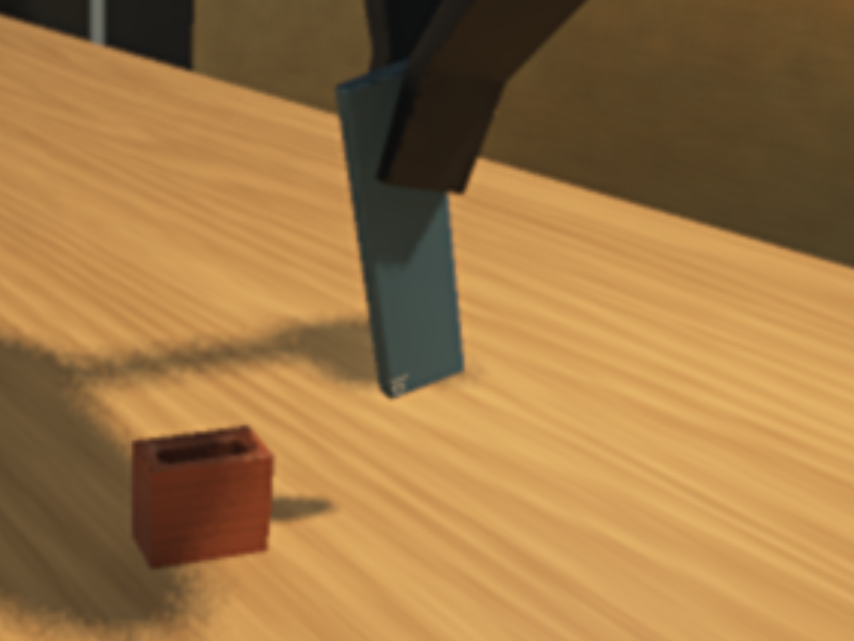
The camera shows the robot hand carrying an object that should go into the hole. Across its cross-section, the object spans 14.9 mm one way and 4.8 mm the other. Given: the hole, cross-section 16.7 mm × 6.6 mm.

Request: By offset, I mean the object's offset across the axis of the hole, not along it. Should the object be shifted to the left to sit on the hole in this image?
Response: Yes
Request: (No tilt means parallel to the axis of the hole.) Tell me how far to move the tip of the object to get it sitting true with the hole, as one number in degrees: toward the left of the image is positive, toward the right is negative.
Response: 14°
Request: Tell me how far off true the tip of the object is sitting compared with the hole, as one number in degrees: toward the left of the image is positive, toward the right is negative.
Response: -14°
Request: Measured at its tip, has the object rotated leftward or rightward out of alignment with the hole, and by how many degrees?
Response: Rightward, 14°
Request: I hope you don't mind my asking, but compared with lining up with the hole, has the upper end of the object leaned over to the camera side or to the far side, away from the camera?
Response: Camera side
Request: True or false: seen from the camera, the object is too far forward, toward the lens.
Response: False
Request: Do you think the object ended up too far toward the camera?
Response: No
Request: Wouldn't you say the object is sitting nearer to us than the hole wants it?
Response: No
